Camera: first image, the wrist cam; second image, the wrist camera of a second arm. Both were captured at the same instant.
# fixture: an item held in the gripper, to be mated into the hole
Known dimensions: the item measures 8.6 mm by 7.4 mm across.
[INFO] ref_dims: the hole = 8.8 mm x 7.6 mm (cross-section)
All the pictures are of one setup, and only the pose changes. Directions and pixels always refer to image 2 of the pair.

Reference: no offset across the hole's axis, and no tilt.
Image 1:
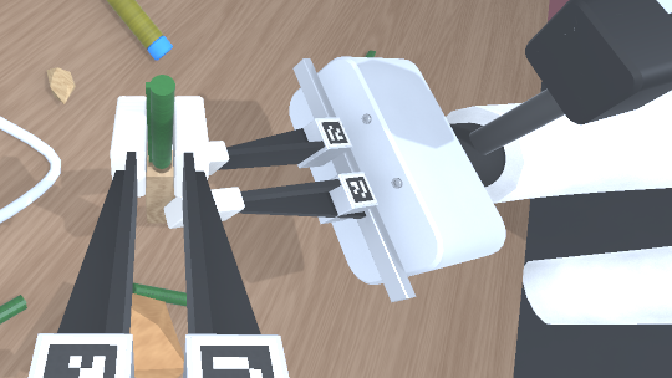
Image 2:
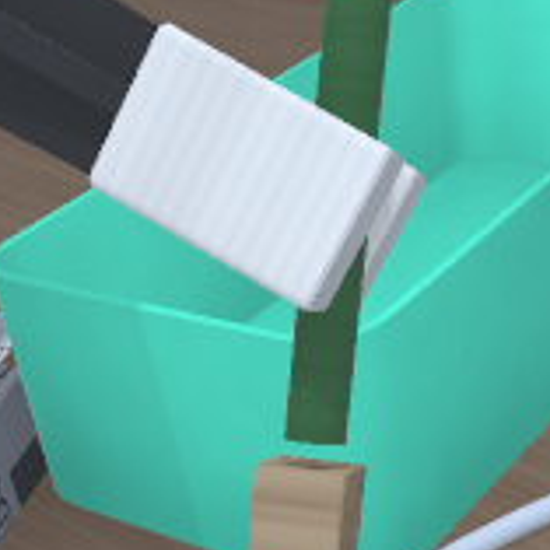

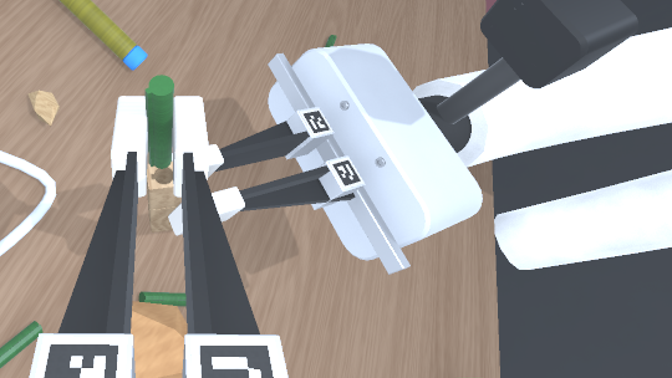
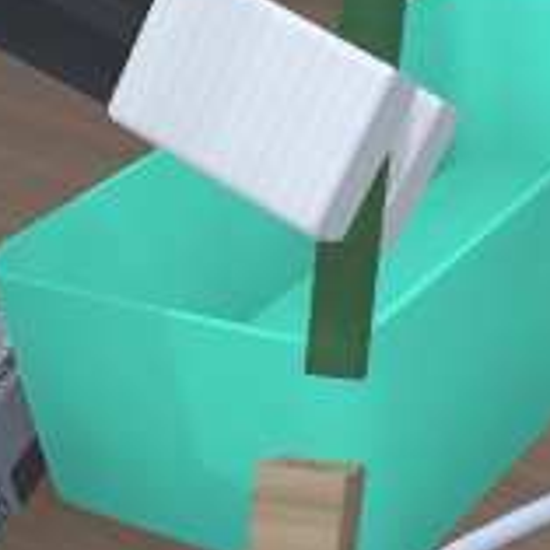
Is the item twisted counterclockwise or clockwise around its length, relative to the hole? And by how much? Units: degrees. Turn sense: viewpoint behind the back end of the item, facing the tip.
counterclockwise, 19°

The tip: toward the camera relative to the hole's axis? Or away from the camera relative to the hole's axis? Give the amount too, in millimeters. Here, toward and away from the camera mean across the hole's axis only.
0 mm
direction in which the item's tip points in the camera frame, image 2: [-0.10, 0.97, 0.22]
